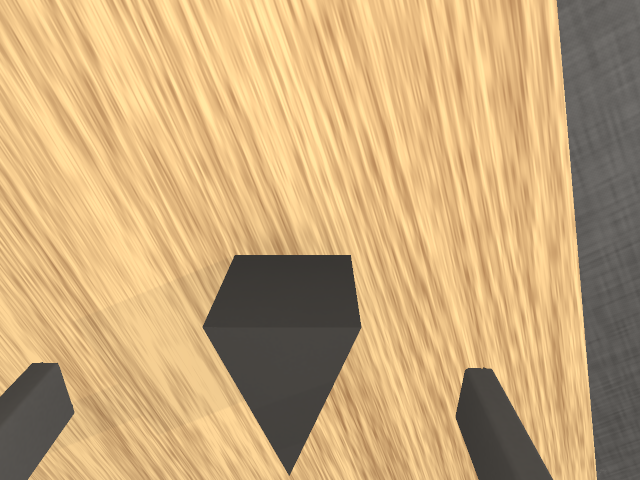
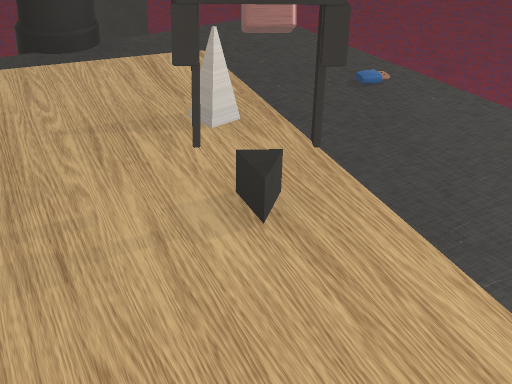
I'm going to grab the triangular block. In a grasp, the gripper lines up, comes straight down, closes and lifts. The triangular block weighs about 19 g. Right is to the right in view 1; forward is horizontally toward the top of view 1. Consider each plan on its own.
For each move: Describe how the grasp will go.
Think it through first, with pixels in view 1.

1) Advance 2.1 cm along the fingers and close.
Open fingertips: [122, 318] and [429, 322]
Their height above the table: 1.8 cm
Way in: clear.
The fingers overlap it by 1.4 cm from their tips.
Width at the pads: 2.8 cm
Once gripped, the pads press on it about 20° from head-on.
Weight: about 19 g
Center of mass: [290, 336], 0.7 cm horizontally from the middle of where it's gripped
The pads can hold that.
Answer: It's held firmly, and lifts cleanly.

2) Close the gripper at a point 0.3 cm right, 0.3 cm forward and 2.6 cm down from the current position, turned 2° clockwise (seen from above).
Open fingertips: [141, 291] and [437, 304]
Their height above the table: 1.2 cm
Way in: clear.
The fingers overlap it by 1.9 cm from their tips.
Width at the pads: 3.0 cm
Once gripped, the pads press on it about 10° from head-on.
Weight: about 19 g
Center of mass: [290, 336], 1.1 cm horizontally from the middle of where it's gripped
The pads can hold that.
Answer: It's held firmly, and lifts cleanly.

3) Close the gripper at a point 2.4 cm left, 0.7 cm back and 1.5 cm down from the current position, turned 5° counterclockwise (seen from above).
Open fingertips: [16, 366] and [326, 349]
Their height above the table: 2.3 cm
Way in: a finger hits the triangular block at [345, 353].
Answer: A finger hits the triangular block on the way in.

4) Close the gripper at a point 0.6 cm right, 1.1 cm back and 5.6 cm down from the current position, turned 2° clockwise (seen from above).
Open fingertips: [198, 279] and [418, 288]
Their height above the table: -1.8 cm
Way in: a finger hits the table at [442, 334].
Answer: A finger hits the table on the way in.
